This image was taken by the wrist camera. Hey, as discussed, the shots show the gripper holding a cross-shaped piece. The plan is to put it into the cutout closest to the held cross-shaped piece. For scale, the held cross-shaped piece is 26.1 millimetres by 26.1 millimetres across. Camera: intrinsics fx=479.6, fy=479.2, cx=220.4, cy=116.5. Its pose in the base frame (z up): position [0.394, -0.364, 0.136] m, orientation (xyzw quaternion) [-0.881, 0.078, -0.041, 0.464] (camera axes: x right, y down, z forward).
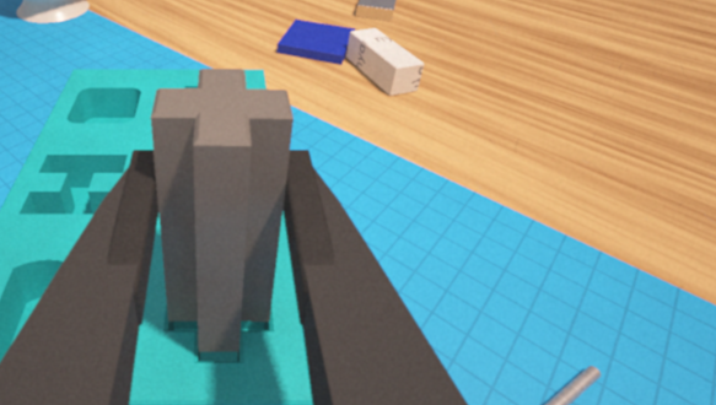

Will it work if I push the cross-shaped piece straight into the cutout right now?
Yes. It's lined up and straight, so guide it straight in.
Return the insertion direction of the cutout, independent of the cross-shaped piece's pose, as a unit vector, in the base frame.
[0.00, 0.00, -1.00]
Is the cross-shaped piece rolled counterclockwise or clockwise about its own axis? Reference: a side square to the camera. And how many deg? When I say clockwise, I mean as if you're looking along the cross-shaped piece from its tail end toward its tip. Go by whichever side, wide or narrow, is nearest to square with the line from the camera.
Counterclockwise, 0.6 deg
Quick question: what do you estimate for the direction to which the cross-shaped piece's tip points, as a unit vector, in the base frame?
[-0.01, 0.00, -1.00]
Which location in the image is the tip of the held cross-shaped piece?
[219, 306]
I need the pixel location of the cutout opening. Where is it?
[218, 310]
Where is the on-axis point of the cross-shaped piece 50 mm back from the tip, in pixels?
[221, 161]
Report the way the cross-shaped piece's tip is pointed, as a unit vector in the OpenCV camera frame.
[-0.01, 0.82, 0.57]
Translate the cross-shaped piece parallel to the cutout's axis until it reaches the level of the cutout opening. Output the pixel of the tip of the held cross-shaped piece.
[219, 310]
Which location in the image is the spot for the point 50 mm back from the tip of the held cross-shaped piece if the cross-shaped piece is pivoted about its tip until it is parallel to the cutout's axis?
[218, 161]
